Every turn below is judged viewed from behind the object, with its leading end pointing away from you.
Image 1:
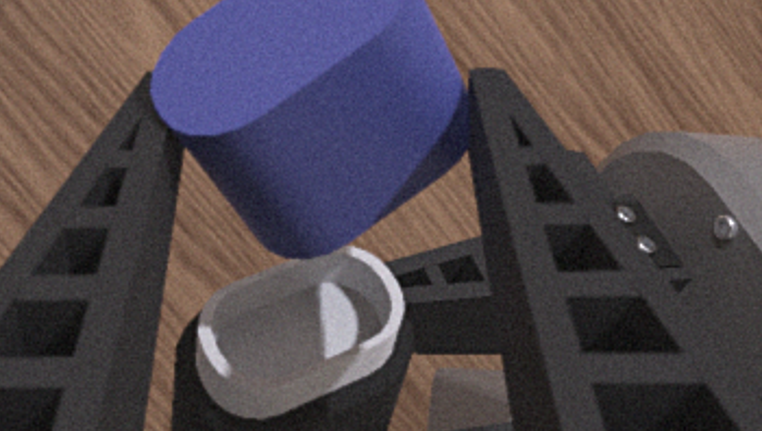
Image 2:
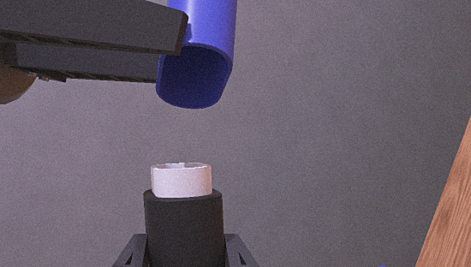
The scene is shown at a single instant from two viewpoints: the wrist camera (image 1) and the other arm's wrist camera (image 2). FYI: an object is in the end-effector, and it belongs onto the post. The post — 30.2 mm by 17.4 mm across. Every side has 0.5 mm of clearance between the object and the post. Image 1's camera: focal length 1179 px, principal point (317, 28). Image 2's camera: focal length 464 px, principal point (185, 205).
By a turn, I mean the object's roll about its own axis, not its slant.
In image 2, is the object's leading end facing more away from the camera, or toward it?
toward
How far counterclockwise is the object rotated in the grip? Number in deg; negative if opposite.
+28
